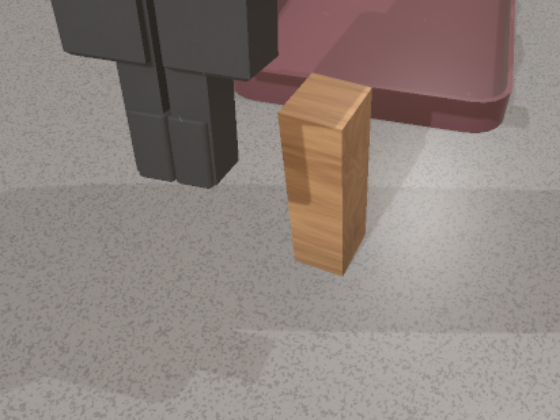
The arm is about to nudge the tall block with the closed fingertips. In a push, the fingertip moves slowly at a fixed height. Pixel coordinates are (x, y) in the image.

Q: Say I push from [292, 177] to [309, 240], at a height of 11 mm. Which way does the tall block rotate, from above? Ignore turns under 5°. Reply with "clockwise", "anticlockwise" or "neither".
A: anticlockwise
